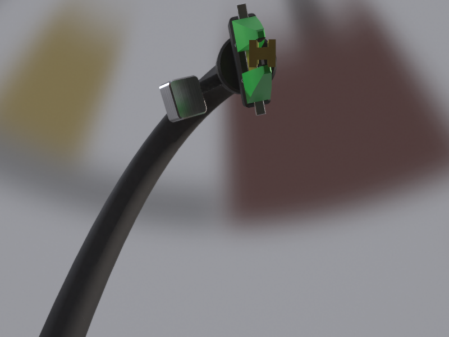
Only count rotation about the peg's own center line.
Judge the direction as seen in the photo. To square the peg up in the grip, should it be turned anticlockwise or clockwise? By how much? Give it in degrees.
10.6 degrees anticlockwise
